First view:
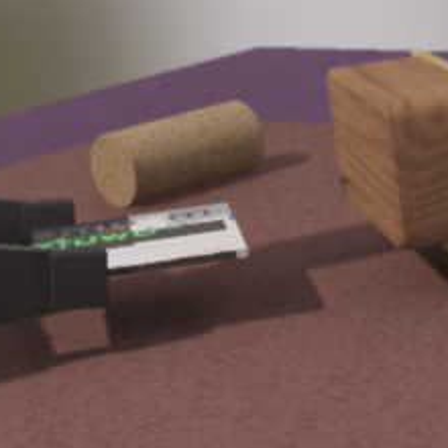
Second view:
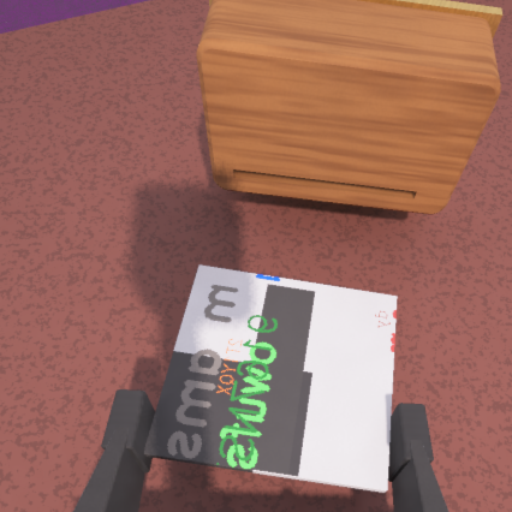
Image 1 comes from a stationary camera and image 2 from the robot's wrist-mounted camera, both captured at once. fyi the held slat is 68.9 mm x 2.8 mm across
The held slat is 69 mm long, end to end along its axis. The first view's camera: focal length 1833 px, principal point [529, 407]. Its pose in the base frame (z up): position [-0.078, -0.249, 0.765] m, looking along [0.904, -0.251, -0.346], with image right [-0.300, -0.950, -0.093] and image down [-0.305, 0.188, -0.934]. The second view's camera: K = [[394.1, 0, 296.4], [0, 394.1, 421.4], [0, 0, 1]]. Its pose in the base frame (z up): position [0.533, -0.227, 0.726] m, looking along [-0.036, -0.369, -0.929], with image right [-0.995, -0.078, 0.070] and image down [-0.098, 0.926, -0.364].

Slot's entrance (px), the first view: [364, 198]
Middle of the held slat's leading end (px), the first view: [237, 228]
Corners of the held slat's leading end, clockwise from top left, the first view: [227, 202], [247, 247], [248, 256], [228, 210]
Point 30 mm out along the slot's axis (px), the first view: [278, 212]
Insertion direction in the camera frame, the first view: [0.95, -0.19, 0.25]
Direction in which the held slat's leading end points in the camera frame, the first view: [0.97, -0.16, 0.20]
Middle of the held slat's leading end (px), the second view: [298, 282]
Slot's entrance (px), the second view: [325, 184]
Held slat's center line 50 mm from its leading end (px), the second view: [275, 413]
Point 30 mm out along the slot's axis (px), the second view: [320, 245]
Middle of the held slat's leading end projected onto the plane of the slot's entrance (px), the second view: [306, 193]
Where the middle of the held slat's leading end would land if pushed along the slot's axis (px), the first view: [362, 207]

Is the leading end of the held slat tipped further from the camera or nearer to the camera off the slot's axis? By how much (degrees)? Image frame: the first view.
Nearer, 3.2°

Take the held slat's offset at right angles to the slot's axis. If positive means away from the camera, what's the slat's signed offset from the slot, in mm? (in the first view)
+7 mm

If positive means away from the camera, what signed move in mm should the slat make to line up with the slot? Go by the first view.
-7 mm

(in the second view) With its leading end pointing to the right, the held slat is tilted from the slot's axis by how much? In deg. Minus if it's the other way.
+3.3

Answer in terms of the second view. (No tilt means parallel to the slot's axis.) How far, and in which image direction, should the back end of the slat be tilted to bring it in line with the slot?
3.3° to the right
